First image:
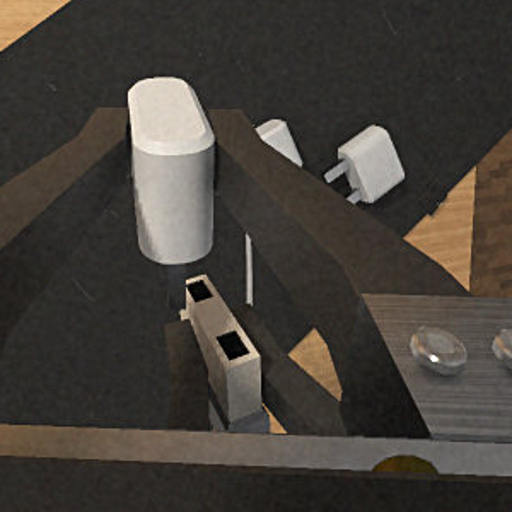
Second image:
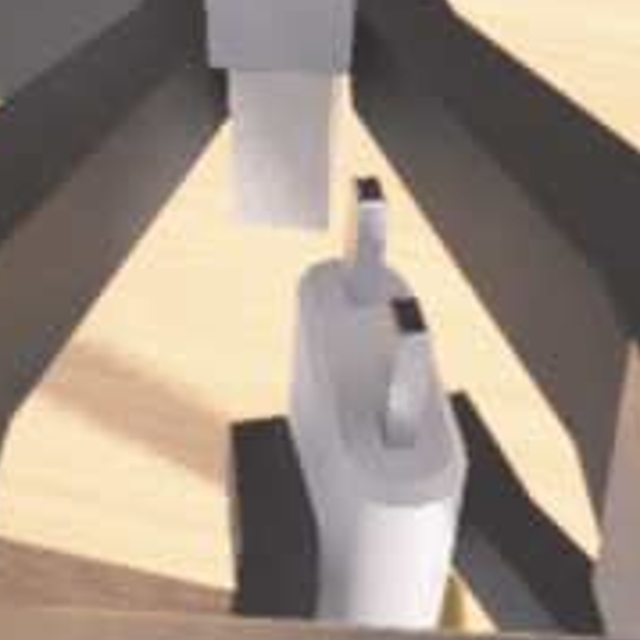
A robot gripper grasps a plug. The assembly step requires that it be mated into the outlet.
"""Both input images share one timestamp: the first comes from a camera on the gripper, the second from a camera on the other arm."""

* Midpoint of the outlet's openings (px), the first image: [214, 315]
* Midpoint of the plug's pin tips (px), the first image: [170, 270]
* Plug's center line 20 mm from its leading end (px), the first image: [168, 207]
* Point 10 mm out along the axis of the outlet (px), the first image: [212, 287]
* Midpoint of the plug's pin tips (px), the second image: [388, 247]
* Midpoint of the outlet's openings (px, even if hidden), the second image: [297, 121]
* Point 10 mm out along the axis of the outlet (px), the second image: [297, 188]
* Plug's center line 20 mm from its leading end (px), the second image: [373, 366]
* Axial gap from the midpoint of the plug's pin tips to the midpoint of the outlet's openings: 1.90 cm
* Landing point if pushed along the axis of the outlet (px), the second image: [396, 123]
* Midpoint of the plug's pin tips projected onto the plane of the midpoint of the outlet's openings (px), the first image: [176, 326]
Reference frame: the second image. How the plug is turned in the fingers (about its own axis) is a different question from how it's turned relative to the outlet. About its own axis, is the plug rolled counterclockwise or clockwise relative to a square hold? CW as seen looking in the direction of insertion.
Counterclockwise
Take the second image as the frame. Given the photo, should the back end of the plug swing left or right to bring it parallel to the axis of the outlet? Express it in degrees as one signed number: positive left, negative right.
-3
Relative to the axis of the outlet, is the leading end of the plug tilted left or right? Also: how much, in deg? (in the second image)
3° right
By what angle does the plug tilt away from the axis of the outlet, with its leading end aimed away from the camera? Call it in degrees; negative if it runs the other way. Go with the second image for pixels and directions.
+4
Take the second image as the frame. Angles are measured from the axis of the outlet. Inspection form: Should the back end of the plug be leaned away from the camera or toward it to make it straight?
The back end should be leaned 4° away from the camera.
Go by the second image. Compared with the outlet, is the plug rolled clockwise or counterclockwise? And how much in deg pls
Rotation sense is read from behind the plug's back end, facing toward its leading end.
14° clockwise
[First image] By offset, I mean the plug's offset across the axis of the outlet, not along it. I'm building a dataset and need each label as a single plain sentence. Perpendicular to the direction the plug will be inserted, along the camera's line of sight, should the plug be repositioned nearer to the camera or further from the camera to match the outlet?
It should be repositioned further from the camera.
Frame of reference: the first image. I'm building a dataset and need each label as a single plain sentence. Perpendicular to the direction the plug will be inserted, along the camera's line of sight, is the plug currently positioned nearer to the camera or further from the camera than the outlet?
It is positioned nearer to the camera.
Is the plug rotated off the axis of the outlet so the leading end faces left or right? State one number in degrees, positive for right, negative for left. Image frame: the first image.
-4
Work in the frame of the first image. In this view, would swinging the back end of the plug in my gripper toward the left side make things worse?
No
